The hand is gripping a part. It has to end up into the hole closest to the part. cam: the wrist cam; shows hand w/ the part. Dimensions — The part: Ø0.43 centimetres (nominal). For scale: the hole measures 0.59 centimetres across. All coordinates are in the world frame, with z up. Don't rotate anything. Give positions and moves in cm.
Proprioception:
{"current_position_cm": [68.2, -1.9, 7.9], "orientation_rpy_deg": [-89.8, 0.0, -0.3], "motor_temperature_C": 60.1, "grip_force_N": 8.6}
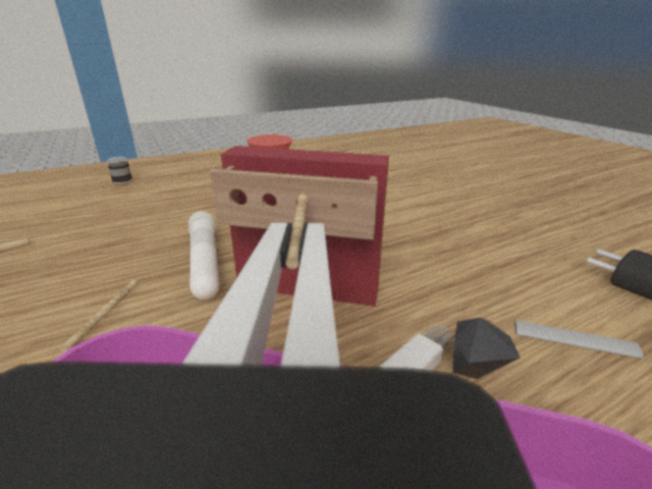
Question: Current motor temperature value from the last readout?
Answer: 60.1 C
